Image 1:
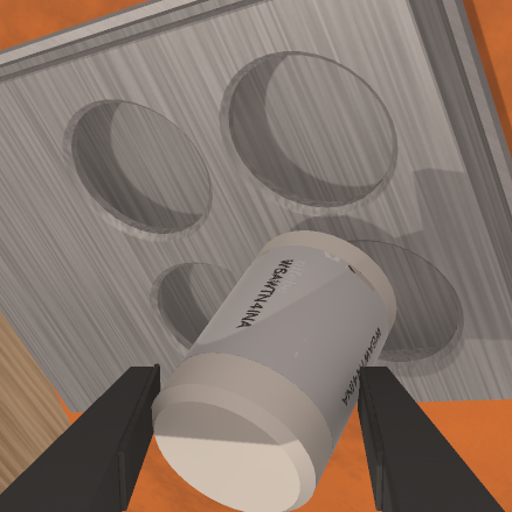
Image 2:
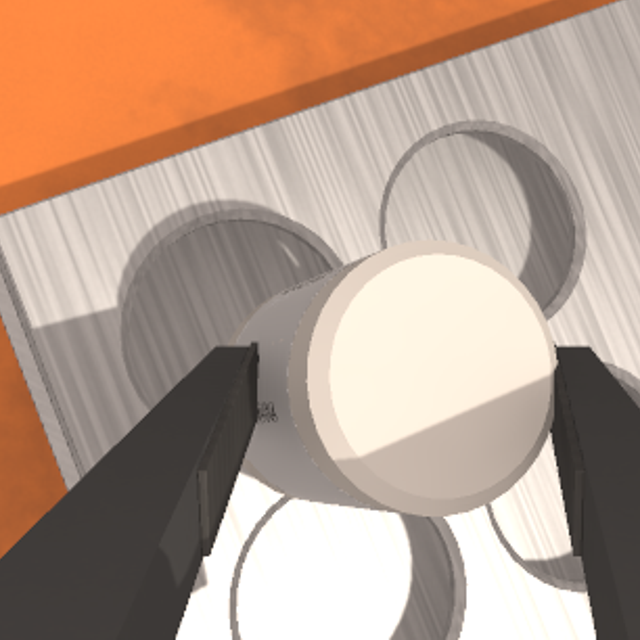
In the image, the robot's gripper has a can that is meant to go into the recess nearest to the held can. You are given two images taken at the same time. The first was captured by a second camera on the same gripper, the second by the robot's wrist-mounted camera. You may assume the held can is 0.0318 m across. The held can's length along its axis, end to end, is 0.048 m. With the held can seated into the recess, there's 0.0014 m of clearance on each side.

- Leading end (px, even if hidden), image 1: (327, 286)
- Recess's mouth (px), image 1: (379, 308)
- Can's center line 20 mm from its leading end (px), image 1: (290, 349)
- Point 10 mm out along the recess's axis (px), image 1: (366, 338)
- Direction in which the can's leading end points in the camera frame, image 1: [0.39, -0.57, 0.72]
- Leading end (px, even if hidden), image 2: (318, 391)
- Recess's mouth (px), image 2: (245, 328)
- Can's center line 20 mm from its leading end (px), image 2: (363, 385)
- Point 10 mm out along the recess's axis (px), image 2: (258, 323)
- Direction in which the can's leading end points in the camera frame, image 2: [-0.39, 0.21, 0.89]
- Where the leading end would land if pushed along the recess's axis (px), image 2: (306, 392)
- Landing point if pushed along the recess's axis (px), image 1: (337, 265)
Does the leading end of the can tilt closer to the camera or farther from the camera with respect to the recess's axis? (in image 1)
Closer
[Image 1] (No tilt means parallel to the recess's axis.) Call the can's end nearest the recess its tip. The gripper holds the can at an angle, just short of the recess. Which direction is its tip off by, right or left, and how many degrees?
Right, 3 degrees
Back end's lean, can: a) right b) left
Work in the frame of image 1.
b
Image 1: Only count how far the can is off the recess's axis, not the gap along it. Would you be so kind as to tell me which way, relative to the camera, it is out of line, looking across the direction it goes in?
Toward the camera
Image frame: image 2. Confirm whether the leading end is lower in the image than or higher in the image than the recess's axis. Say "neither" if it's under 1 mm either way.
Lower
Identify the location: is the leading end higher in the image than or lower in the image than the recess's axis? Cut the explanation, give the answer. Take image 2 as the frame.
Lower
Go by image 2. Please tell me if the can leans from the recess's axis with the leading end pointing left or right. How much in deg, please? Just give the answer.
3° left
